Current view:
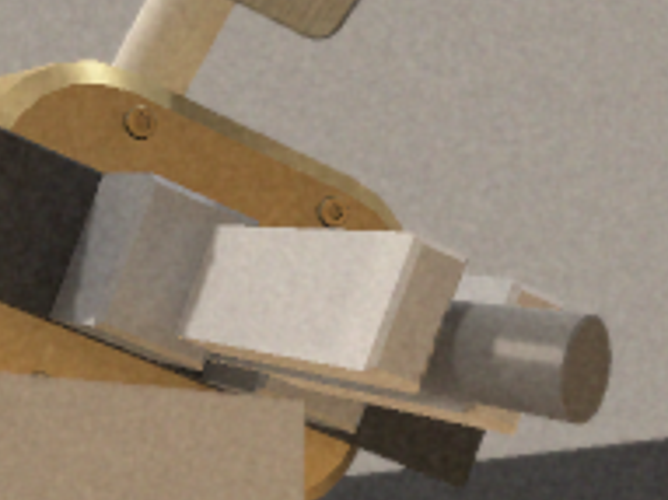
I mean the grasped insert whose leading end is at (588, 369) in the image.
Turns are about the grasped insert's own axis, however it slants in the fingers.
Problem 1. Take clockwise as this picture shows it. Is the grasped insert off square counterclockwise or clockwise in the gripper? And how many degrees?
16° counterclockwise
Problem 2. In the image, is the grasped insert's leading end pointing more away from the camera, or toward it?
Toward
